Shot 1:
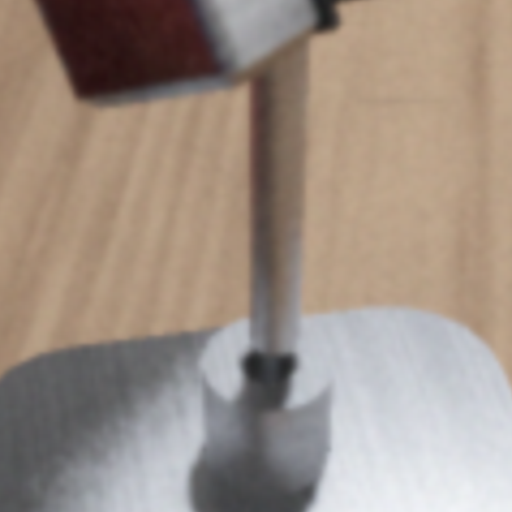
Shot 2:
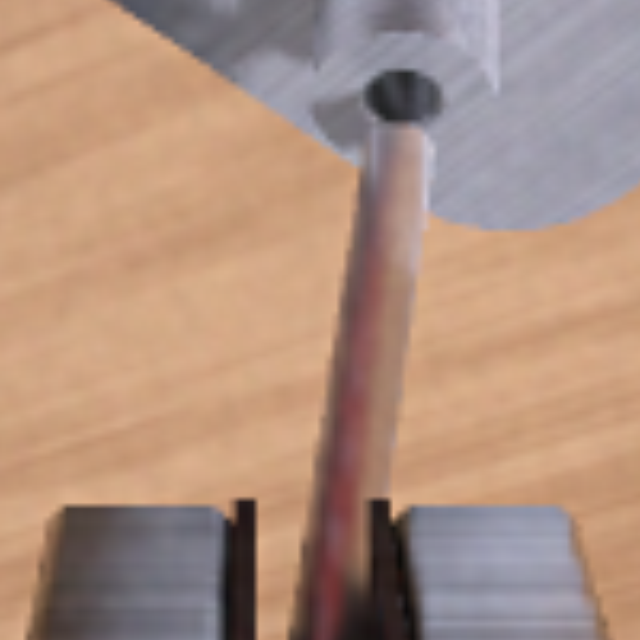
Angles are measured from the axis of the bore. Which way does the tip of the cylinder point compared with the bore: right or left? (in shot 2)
Right

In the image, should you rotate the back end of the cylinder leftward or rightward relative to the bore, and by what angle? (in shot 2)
Rightward, 4°

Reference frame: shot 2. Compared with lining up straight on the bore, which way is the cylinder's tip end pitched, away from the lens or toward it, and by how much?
Toward the lens, 3°

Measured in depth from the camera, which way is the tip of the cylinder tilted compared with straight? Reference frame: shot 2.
Toward the camera

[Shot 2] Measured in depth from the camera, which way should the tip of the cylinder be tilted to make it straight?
Away from the camera
